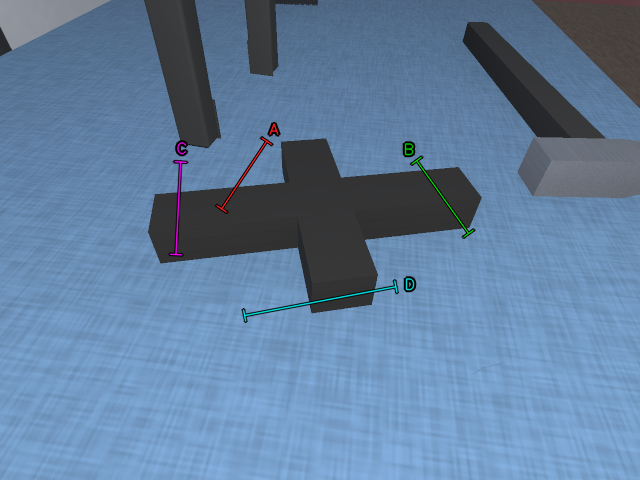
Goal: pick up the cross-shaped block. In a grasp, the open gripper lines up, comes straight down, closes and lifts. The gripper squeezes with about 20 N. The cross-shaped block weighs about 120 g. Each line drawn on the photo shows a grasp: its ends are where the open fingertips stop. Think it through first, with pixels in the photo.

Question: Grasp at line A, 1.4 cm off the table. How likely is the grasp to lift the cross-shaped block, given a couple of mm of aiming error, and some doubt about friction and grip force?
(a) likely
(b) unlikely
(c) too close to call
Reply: Open fingertips: (221, 208) and (266, 141)
Way in: a finger hits the cross-shaped block at (231, 202).
Answer: b
